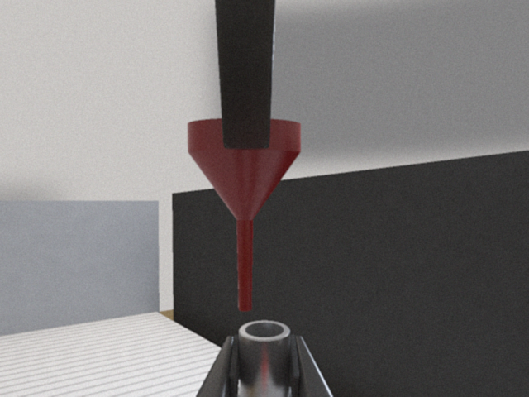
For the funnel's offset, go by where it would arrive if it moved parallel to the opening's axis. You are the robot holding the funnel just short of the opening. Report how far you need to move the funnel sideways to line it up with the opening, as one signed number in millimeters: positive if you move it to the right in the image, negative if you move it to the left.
+7.3 mm
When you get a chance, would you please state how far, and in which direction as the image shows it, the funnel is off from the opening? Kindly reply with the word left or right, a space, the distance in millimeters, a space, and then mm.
left 7.3 mm
